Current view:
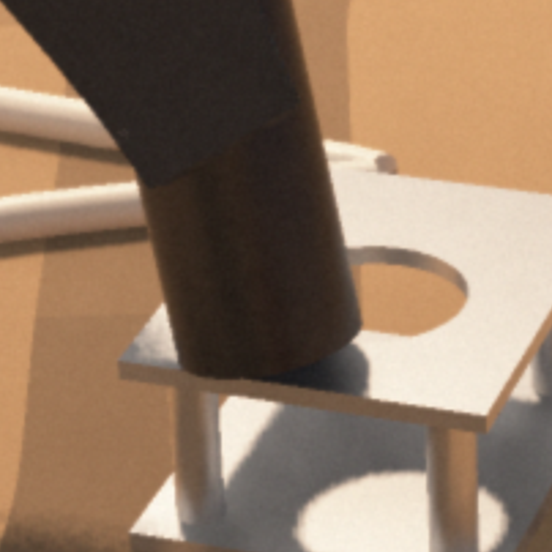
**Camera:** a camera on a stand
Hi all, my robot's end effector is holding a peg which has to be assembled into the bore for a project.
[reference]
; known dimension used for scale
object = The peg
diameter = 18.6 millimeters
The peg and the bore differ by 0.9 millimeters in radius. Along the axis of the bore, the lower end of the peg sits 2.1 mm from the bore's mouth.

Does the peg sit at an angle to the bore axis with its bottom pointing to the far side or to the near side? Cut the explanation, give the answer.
Near side
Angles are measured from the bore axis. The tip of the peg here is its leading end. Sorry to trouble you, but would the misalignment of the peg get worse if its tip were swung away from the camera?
No
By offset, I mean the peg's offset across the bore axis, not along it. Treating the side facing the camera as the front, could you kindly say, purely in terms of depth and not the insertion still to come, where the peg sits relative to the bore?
In front of it
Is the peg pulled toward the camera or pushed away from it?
pulled
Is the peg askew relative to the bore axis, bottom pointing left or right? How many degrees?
9.2° right
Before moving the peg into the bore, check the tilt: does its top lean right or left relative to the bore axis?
Left
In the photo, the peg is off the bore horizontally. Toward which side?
The left side
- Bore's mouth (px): x=367, y=293
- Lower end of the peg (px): x=270, y=340
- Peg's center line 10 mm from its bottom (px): x=248, y=245
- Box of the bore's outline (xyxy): [267, 246, 468, 342]
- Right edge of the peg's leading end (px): x=362, y=322
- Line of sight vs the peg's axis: 69.6°
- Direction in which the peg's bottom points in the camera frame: [0.21, 0.95, 0.21]
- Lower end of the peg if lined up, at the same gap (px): x=367, y=274
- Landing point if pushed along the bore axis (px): x=271, y=359
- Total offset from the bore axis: 16 mm
